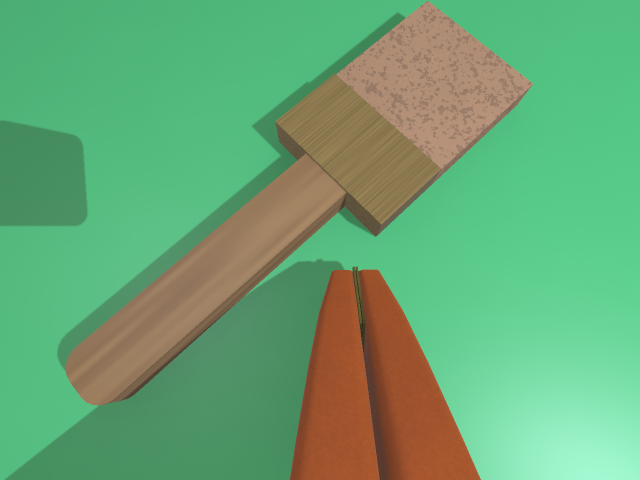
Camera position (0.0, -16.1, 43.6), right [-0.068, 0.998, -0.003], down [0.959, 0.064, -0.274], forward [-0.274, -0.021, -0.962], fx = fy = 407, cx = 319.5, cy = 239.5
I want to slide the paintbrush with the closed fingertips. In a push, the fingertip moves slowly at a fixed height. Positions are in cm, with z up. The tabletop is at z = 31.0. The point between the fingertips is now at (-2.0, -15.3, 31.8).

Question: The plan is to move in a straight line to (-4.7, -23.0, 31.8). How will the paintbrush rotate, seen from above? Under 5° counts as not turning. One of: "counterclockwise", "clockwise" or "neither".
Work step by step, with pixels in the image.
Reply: The push goes from (354, 286) to (109, 186).
In the image, it goes mostly left.
The center of mass is at (337, 170).
The push's line passes below the center of mass.
Pushing left, below the center of mass, turns it clockwise.
Answer: clockwise
